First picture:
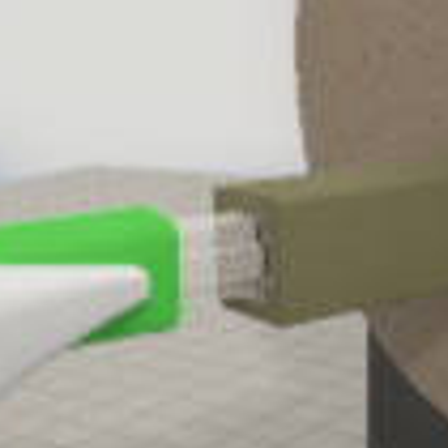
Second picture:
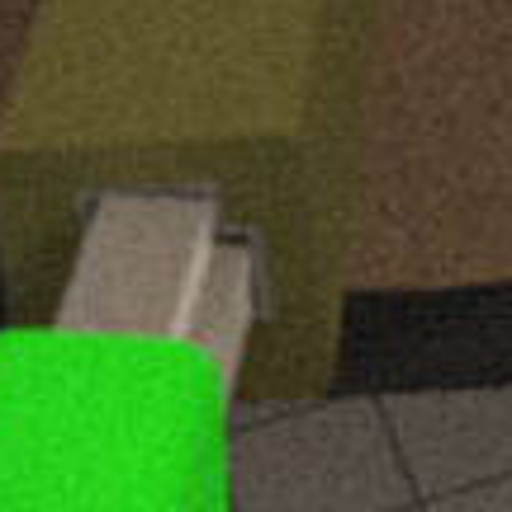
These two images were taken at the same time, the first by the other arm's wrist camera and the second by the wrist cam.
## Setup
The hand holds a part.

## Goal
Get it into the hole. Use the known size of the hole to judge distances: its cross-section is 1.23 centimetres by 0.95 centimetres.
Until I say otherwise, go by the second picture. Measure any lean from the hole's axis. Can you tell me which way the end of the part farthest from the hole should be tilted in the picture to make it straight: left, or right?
Right
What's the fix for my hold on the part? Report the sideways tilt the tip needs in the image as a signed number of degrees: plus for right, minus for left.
-3.2°
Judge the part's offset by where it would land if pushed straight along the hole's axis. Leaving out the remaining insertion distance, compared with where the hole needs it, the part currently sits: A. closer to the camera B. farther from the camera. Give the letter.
A
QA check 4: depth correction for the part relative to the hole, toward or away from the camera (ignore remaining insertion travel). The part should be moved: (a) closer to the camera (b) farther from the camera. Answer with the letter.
b
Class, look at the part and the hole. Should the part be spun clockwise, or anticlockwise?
anticlockwise
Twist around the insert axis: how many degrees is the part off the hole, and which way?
5.1°, clockwise
